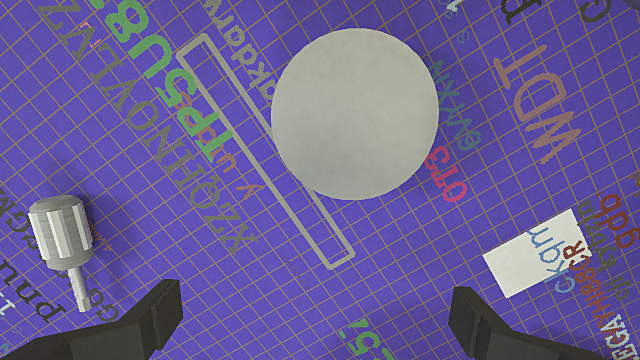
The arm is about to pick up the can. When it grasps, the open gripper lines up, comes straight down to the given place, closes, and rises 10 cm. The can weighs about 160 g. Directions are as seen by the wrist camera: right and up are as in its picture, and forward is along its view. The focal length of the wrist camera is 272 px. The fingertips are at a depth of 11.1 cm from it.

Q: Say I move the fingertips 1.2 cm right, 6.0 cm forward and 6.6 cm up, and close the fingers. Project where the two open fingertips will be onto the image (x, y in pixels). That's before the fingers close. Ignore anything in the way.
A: (249, 151) and (424, 156)

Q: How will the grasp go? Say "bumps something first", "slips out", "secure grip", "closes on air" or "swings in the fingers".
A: secure grip
